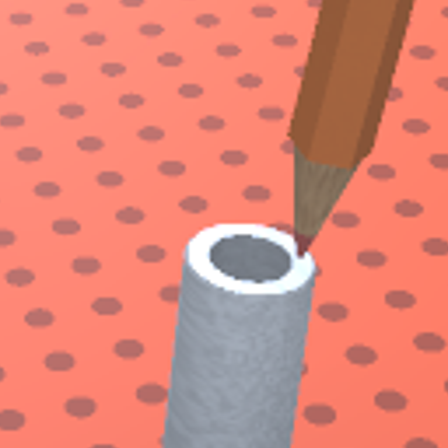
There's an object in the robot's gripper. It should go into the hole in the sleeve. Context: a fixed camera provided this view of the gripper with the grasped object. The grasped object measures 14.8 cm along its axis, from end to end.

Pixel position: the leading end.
(299, 255)

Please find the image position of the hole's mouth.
(250, 258)

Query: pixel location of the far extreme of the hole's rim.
(253, 235)

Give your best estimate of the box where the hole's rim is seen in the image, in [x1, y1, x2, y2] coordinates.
[208, 234, 292, 282]

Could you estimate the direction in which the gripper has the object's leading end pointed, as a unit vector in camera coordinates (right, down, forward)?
[-0.10, 0.84, 0.54]

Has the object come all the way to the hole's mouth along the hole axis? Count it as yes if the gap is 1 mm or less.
No

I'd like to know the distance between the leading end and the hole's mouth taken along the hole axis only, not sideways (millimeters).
7.0 mm

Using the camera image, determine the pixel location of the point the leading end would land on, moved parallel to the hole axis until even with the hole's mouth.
(291, 309)

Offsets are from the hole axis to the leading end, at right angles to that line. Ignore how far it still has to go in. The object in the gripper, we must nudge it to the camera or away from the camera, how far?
Away from the camera, 8.4 mm.

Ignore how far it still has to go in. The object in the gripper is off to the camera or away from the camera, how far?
To the camera, 8.4 mm.

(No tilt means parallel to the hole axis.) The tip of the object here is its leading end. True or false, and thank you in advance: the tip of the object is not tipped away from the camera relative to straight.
False

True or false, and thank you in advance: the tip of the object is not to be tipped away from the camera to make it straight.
True

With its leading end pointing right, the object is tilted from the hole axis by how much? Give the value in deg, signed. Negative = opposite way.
-6
